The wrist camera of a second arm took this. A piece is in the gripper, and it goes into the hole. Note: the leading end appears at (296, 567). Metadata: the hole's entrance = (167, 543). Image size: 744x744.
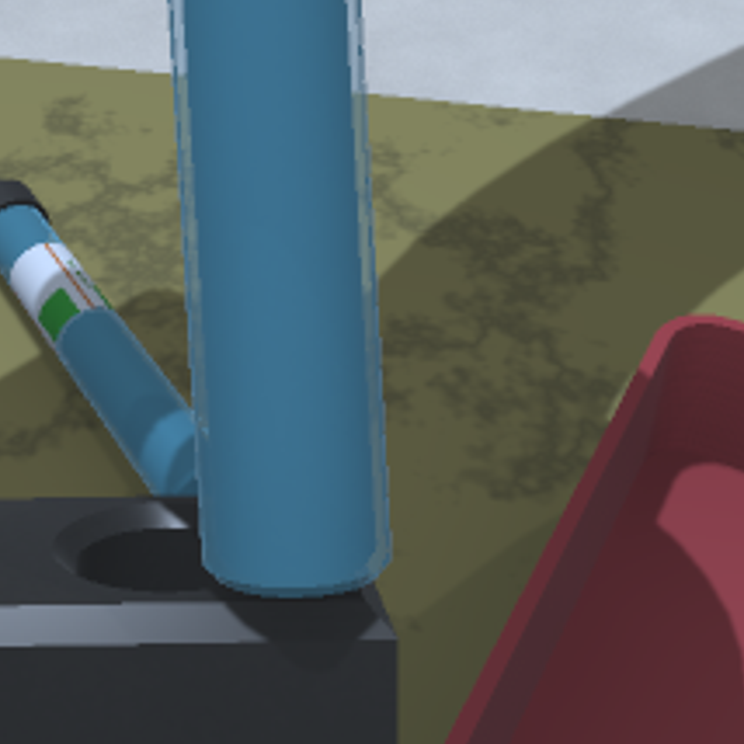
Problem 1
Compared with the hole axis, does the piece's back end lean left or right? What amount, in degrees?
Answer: 3° left

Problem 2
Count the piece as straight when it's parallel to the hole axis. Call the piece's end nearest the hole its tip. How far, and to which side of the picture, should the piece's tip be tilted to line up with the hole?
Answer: 3° to the left

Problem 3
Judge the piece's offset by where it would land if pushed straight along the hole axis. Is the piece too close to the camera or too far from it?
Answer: Too close

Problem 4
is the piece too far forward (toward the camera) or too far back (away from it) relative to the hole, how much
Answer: too far forward, 9 mm

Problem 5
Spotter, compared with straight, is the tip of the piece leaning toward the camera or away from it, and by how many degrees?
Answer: Toward the camera, 5°

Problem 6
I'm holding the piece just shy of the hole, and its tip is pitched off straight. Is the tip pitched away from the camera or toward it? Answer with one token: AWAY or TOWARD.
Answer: TOWARD
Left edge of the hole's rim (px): (73, 542)
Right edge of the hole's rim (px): (263, 544)
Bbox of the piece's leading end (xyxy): [212, 541, 382, 597]
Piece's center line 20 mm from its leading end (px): (282, 323)
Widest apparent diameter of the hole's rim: 190 px
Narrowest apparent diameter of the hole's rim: 73 px
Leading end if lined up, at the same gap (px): (167, 527)
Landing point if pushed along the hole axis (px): (296, 584)
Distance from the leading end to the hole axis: 14 mm
